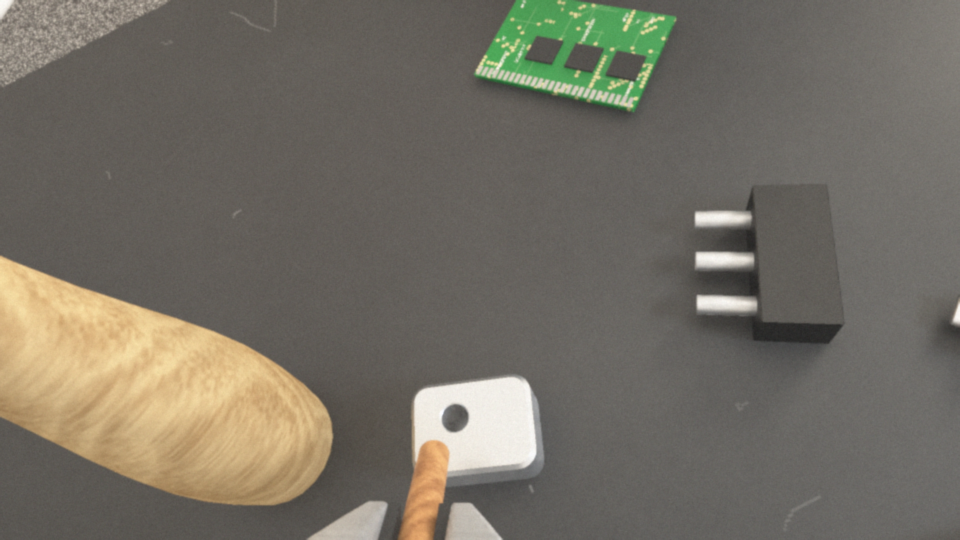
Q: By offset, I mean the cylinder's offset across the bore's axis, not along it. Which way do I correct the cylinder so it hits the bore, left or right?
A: left
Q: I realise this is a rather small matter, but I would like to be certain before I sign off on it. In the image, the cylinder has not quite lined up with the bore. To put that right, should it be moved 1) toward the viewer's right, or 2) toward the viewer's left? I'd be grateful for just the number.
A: 2
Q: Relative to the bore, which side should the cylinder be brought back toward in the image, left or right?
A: Left
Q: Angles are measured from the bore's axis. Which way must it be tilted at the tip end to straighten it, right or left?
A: right
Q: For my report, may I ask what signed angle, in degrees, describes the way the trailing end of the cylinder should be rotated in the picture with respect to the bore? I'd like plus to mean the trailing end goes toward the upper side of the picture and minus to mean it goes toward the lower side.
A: +40°
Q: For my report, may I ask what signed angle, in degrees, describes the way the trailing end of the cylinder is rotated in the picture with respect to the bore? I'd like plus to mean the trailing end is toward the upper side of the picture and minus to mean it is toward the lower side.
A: -40°
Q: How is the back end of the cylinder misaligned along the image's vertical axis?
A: Tilted down
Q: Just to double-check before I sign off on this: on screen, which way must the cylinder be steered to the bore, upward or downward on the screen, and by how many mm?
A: Upward, 11.6 mm
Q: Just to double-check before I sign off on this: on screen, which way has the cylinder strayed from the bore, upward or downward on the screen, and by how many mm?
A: Downward, 11.6 mm
